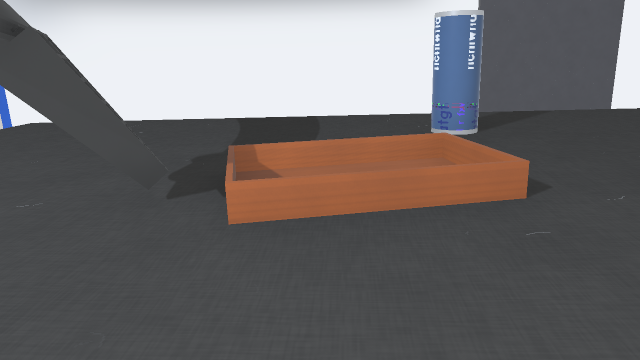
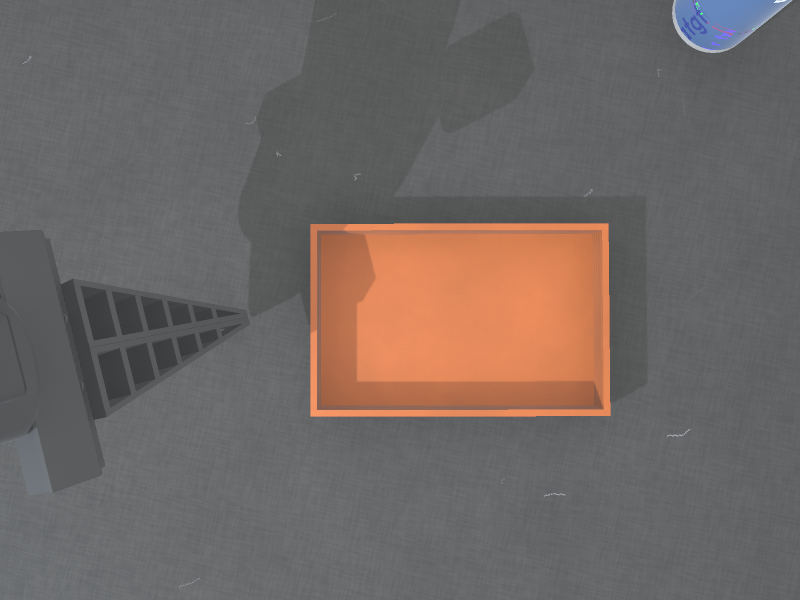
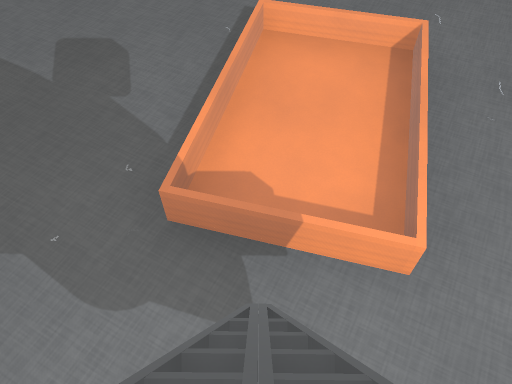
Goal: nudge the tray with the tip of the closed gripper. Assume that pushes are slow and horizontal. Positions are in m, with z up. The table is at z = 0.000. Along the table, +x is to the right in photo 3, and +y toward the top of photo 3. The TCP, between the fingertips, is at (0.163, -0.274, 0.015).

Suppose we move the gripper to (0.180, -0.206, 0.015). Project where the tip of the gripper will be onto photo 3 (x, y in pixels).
(294, 189)

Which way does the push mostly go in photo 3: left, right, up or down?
up

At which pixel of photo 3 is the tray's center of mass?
(316, 112)

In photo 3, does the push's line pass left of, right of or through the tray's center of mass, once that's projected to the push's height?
Through it

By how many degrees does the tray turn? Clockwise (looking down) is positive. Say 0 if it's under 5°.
0

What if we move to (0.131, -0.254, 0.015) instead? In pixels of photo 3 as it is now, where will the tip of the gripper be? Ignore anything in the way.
(182, 280)

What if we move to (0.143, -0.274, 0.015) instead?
(206, 326)

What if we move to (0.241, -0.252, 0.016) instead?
(448, 275)
